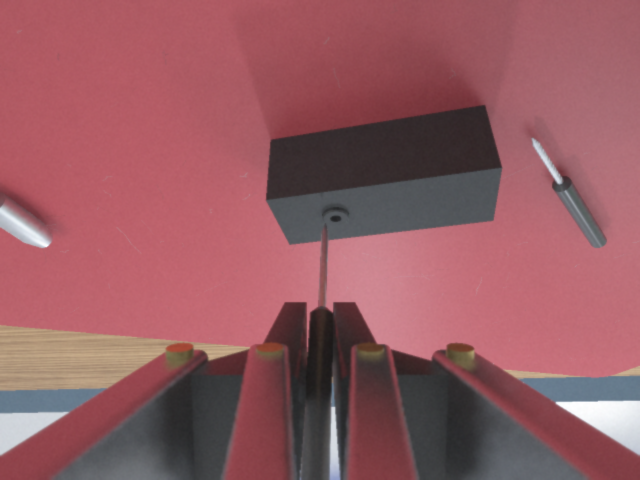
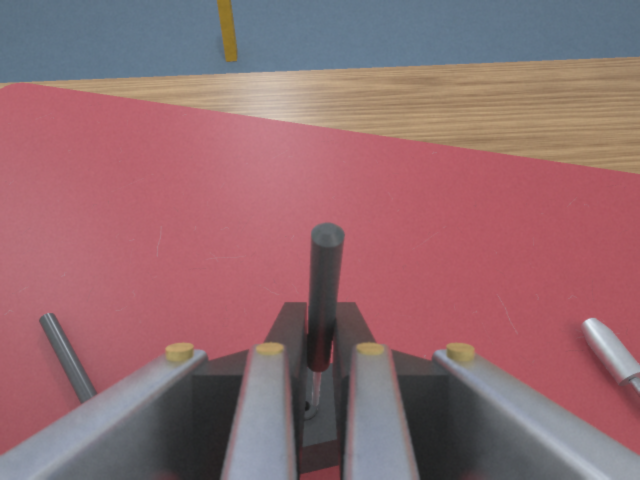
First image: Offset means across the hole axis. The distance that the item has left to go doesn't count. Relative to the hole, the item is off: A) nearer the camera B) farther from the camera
A
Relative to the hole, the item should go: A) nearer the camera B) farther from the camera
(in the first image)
B
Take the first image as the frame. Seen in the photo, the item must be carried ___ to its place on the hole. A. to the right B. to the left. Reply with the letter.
A
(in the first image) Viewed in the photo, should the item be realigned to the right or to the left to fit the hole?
Right
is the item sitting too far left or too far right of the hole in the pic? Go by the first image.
too far left
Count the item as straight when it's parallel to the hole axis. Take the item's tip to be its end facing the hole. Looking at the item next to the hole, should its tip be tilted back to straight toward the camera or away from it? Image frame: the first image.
Its tip should be tilted back toward the camera.
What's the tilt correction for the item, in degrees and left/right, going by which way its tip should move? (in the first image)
2° left
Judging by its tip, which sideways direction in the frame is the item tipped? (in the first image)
Right
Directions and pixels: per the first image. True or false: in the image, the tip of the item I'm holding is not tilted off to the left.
True
